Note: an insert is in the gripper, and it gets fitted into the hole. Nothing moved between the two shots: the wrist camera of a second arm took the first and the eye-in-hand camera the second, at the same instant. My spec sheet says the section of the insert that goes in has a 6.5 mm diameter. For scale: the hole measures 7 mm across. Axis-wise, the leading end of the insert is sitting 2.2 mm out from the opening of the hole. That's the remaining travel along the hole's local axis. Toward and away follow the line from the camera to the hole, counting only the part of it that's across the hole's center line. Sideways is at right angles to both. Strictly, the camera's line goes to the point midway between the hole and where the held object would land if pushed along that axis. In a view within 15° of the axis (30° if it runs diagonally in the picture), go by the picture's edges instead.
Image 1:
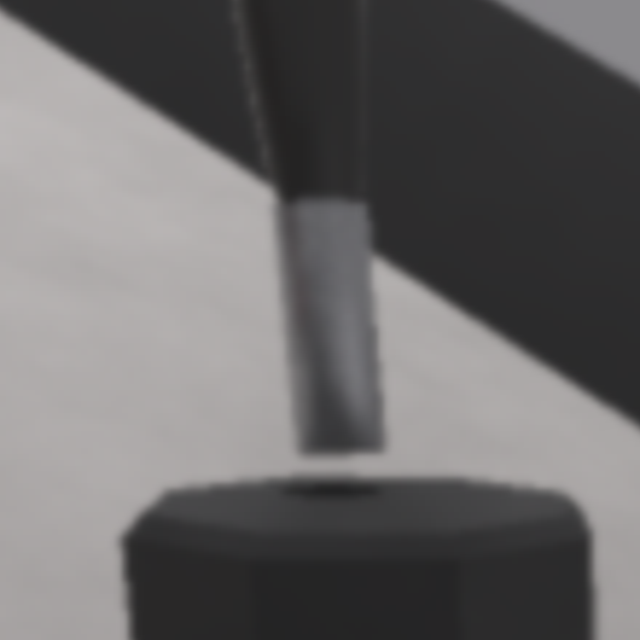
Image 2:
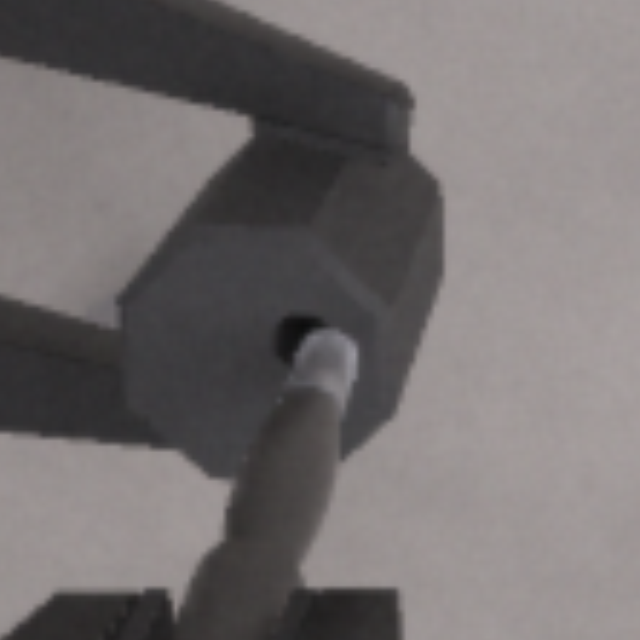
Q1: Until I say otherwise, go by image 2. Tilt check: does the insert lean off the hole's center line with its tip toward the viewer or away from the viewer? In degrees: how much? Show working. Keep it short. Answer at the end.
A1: Tip at (329, 357)
50 mm back along its center line: (263, 547)
If it were straight, that would be at (232, 566)
The difference has a component of 29.3 px toward the viewer
At about 9.97 px/mm, that's 29.3 / 9.97 = 2.9 mm
Its rear end leans asin(2.9 / 50) = 3° that way, so its tip points away from the viewer
So: 3° away

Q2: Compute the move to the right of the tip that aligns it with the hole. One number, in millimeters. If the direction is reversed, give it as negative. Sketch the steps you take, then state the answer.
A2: Tip at (329, 357), hole at (303, 342)
Gap along the axis ≈ 2.2 mm
Pushed straight in, it lands at (332, 349)
Its miss has a component of 29.2 px to the right
Scale that way ≈ 9.21 px/mm
Offset = 29.2 / 9.21 = 3.2 mm
So: -3.2

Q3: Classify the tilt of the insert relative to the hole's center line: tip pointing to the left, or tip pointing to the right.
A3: left
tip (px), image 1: (341, 453)
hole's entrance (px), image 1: (331, 490)
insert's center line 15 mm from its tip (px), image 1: (321, 234)
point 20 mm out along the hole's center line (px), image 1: (314, 191)
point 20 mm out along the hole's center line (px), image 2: (267, 413)
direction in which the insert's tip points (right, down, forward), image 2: [-0.03, -0.43, 0.90]
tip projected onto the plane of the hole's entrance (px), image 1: (343, 484)
